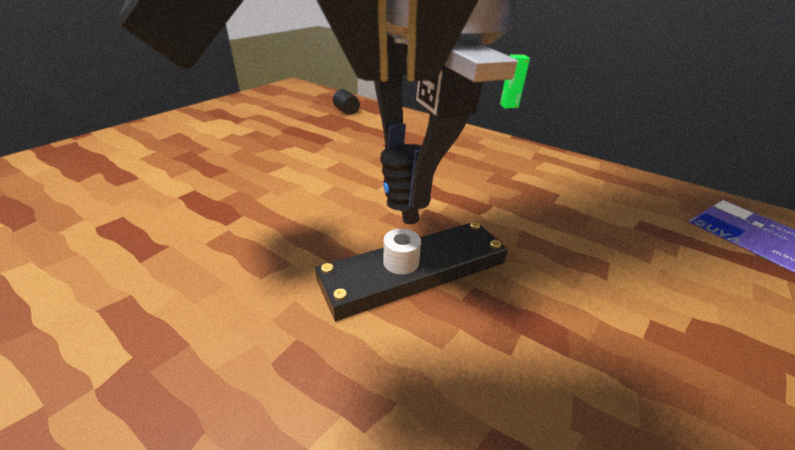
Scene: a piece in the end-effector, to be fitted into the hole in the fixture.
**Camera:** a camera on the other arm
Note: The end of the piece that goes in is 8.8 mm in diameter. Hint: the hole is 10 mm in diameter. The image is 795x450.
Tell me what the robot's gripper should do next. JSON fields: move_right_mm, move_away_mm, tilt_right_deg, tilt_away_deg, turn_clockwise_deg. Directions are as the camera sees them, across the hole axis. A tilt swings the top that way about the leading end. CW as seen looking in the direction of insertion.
{"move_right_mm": -3.9, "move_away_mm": 0.9, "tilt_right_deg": 9, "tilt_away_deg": -6, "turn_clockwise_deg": 0}
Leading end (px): (411, 220)
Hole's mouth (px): (402, 239)
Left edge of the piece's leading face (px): (403, 221)
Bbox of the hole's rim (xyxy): [393, 233, 411, 245]
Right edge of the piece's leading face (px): (419, 219)
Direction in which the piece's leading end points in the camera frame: [0.12, 0.86, 0.49]
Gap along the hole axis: 14 mm
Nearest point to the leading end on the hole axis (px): (403, 219)
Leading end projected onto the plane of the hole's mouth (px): (409, 240)
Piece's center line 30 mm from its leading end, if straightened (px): (414, 169)
